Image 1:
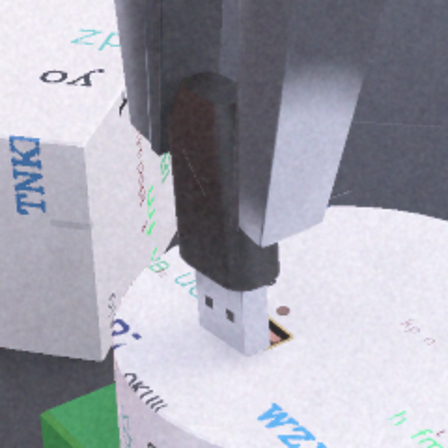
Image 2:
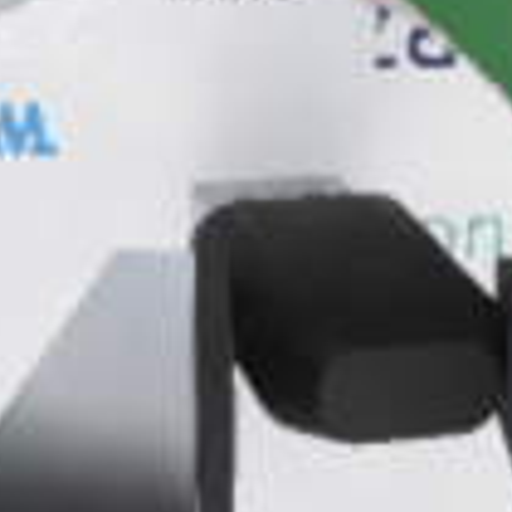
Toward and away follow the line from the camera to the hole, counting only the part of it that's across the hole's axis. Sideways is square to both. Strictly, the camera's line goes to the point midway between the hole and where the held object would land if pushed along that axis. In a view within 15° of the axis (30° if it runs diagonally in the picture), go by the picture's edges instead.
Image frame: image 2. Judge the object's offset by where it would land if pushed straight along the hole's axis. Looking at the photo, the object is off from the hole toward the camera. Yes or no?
Yes
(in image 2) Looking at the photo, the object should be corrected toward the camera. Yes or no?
No
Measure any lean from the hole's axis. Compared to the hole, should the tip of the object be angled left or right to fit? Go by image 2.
Right.
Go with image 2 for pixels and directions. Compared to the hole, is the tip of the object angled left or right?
Left.
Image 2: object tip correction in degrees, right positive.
3
